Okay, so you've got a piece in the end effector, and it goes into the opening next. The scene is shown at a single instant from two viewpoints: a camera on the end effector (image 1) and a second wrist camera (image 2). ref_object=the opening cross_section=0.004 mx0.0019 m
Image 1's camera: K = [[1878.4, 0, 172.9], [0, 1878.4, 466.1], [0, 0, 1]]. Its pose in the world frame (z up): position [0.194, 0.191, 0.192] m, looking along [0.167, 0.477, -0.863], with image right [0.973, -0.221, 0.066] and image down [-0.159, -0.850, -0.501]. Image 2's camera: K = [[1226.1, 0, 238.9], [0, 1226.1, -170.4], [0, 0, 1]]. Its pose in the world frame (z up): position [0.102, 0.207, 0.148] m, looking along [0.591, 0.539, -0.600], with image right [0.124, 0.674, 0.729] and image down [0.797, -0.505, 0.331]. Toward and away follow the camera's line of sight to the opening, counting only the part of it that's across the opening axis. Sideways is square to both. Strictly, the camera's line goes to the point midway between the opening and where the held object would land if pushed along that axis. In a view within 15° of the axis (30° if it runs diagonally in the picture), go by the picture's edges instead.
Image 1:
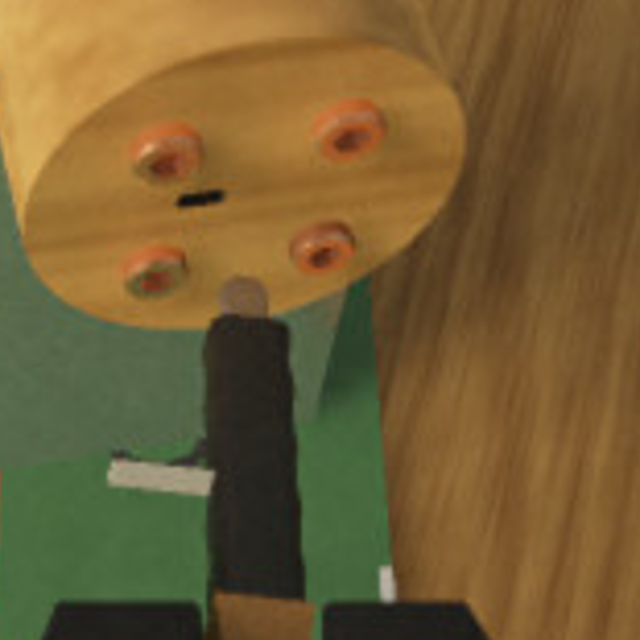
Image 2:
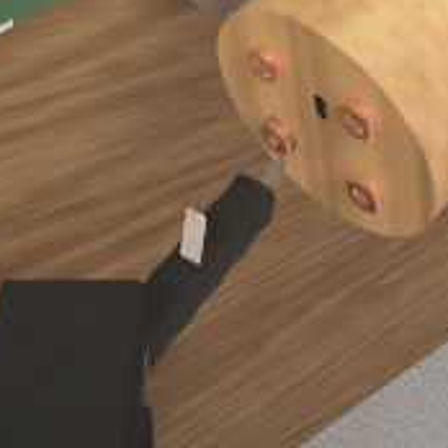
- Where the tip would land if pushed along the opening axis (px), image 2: (328, 117)
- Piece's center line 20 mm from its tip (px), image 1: (251, 470)
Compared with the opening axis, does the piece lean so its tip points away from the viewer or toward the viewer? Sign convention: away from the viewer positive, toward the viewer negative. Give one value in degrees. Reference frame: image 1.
15.8
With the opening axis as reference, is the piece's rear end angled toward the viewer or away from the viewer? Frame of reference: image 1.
Toward
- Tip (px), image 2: (281, 164)
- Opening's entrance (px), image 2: (320, 107)
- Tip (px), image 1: (244, 280)
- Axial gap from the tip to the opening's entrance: 9 mm
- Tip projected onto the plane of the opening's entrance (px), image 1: (216, 187)
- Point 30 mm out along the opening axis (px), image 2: (154, 270)
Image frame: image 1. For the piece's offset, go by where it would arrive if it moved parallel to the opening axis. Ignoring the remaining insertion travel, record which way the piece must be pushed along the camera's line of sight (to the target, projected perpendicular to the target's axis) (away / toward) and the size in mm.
Away, 1 mm
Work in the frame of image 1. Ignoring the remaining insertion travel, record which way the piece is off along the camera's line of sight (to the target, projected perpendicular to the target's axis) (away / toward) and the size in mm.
Toward, 1 mm
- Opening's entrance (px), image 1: (201, 199)
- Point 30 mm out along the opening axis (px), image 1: (295, 523)
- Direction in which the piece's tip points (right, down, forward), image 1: [0.00, -0.74, 0.68]
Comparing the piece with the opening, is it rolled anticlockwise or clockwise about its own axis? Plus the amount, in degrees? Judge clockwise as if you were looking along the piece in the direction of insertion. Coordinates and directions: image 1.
Hard to tell from this view: probably between 26.0 degrees clockwise and 2.0 degrees anticlockwise. I'd look again from closer, or from another side.
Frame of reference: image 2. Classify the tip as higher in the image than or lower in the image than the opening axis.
Lower
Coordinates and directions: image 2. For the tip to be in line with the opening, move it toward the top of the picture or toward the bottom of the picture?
Up
